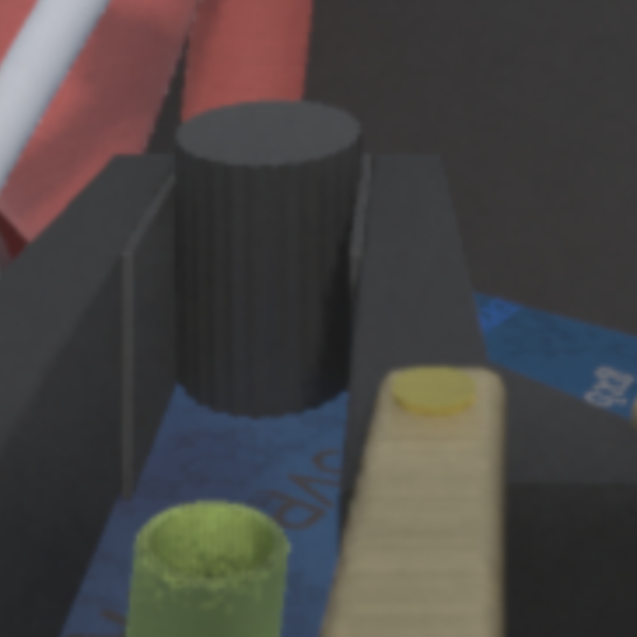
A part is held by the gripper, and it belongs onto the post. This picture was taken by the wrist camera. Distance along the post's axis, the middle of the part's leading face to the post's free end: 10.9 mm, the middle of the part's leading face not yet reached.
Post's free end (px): [212, 540]
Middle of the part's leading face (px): [270, 365]
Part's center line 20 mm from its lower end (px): [269, 154]
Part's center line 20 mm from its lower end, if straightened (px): [291, 146]
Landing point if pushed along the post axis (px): [258, 486]

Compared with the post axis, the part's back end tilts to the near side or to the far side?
Near side

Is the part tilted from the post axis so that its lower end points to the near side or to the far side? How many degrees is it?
Far side, 7.2°

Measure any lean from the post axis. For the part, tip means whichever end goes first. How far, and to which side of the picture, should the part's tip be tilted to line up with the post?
5.6° to the left

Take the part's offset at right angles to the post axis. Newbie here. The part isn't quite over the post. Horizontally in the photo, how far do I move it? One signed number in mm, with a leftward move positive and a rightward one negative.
+3 mm

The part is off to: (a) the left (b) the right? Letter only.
b

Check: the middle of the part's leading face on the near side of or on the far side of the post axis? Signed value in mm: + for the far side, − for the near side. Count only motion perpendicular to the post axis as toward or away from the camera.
9

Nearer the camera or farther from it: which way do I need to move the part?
Nearer the camera.
